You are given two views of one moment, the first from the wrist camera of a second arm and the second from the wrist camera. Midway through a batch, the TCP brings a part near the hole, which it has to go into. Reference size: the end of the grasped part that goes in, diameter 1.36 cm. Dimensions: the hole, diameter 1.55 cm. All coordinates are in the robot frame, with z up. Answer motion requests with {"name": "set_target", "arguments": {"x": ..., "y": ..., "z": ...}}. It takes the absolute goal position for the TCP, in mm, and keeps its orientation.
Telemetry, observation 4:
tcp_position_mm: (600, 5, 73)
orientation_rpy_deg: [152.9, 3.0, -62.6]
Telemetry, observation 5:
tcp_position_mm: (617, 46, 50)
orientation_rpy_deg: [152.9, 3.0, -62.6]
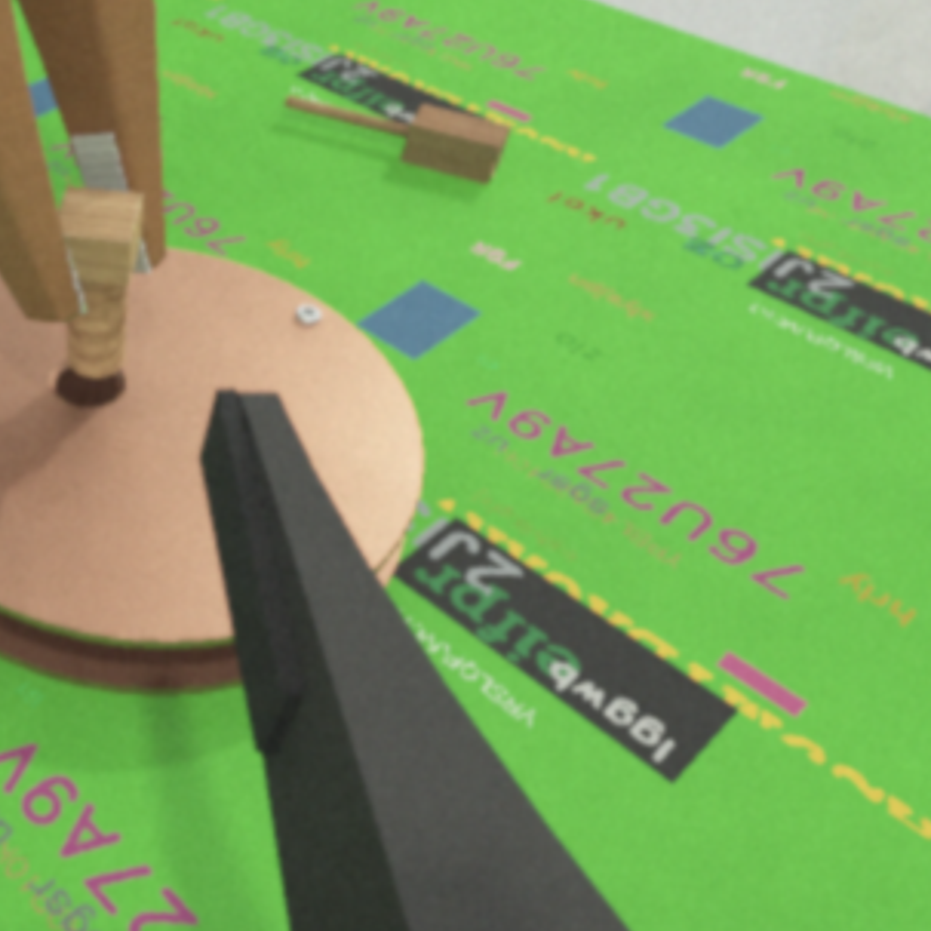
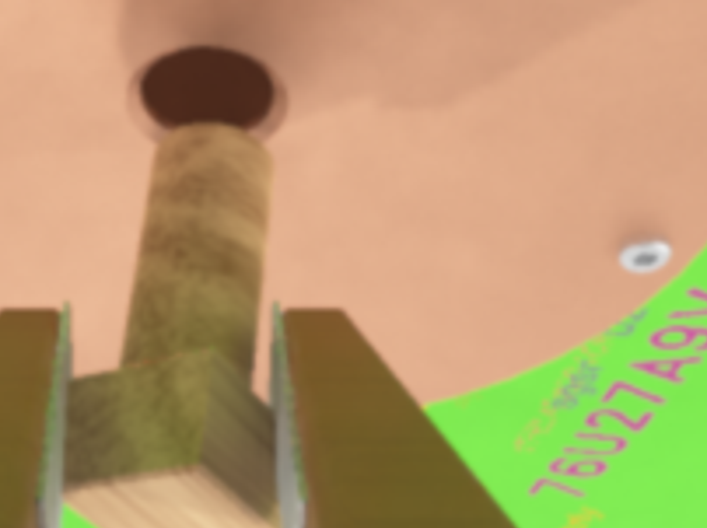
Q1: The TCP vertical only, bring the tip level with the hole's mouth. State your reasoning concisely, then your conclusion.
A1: Now at (617, 46, 50)
Move by (0, 0, -8)
x: 617 + 0 = 617
y: 46 + 0 = 46
z: 50 - 8 = 42
=> {"name": "set_target", "arguments": {"x": 617, "y": 46, "z": 42}}

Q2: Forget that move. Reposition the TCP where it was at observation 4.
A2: {"name": "set_target", "arguments": {"x": 600, "y": 5, "z": 73}}
